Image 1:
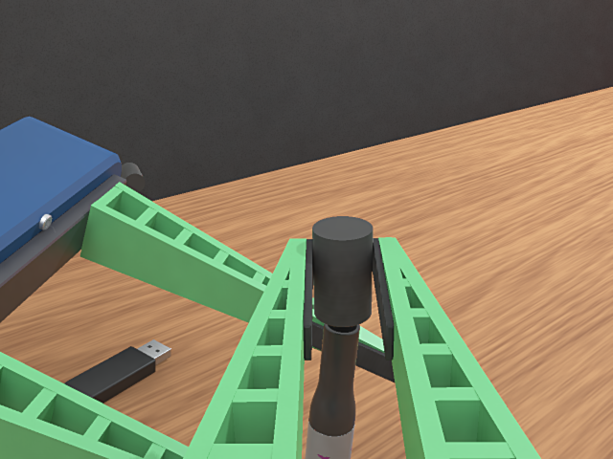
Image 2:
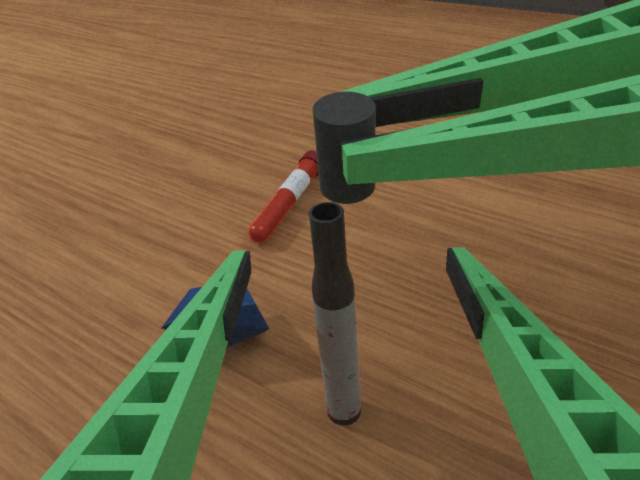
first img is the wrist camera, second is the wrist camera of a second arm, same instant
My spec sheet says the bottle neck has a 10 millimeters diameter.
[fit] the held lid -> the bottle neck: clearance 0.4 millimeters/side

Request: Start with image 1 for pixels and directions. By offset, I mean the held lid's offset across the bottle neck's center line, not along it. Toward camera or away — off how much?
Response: 6.4 mm toward the camera.
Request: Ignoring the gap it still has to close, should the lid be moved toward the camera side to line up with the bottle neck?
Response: No
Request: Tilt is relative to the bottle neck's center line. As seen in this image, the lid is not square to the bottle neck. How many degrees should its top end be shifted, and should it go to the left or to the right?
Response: 5 degrees, to the right
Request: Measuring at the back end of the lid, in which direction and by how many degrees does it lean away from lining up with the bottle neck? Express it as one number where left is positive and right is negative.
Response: +5°
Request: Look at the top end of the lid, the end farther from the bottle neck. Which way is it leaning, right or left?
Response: Left
